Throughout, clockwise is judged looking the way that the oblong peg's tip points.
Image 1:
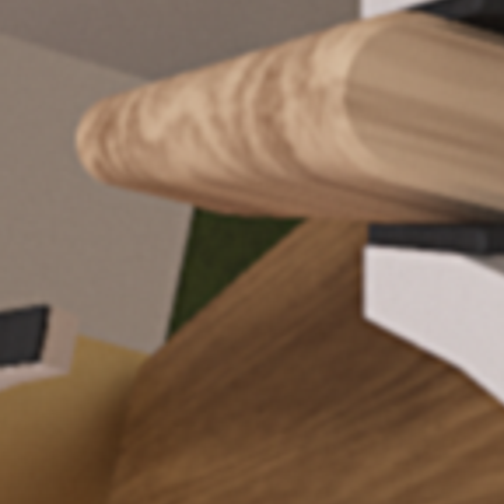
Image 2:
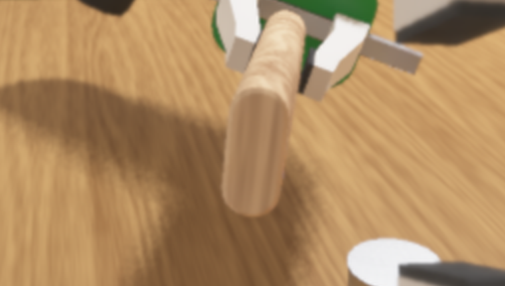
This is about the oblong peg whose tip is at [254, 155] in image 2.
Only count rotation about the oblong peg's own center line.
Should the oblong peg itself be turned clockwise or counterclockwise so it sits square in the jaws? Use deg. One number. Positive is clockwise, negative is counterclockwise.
-14
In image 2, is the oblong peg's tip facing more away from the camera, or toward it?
toward
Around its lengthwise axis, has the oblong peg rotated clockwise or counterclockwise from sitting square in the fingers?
clockwise
